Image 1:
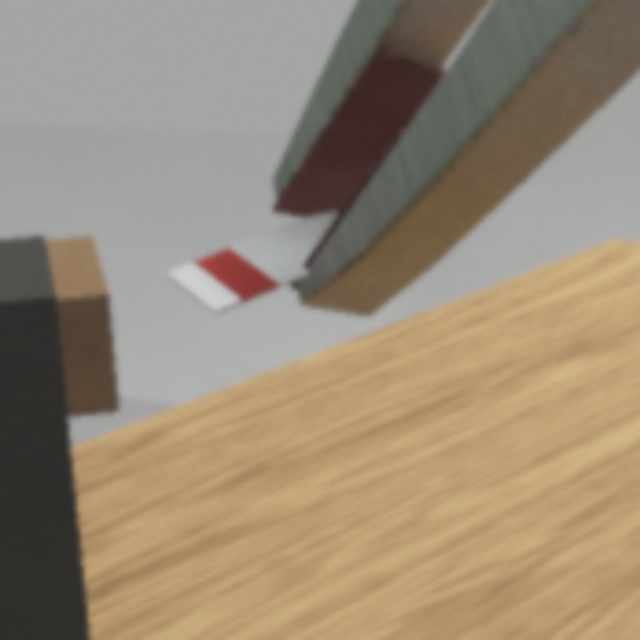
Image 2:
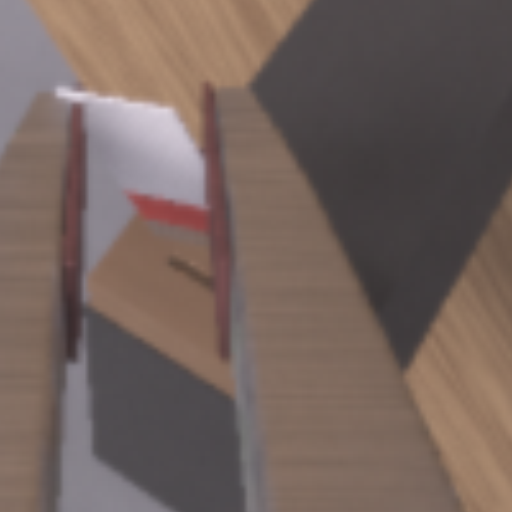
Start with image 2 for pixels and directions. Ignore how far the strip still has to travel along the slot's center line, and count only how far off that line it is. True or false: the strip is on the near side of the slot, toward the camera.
True

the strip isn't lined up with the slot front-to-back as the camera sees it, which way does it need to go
back, away from the camera

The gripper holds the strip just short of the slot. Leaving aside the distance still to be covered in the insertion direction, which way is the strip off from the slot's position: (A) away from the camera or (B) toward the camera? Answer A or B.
B

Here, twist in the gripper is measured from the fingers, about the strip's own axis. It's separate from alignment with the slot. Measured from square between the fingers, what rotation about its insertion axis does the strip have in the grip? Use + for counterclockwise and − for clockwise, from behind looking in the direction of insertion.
-25°

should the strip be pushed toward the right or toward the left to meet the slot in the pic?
toward the right

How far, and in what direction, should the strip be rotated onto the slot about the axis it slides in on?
9 degrees clockwise

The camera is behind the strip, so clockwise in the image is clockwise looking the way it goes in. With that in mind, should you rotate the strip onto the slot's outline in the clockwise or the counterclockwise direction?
Rotate it in the clockwise direction.

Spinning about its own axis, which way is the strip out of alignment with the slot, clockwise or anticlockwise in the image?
It's out anticlockwise.

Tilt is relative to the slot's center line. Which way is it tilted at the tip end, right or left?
right

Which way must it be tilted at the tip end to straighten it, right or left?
left

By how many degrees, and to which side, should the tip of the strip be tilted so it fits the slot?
20° to the left
